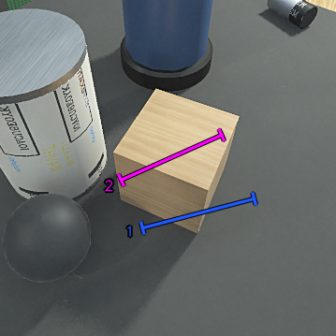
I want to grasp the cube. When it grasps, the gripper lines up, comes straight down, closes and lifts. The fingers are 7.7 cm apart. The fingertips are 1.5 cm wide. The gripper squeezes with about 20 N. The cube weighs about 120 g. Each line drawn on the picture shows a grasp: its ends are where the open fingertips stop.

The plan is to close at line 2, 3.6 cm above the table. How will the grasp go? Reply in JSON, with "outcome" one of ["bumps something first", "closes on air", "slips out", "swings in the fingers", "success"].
{"outcome": "bumps something first"}
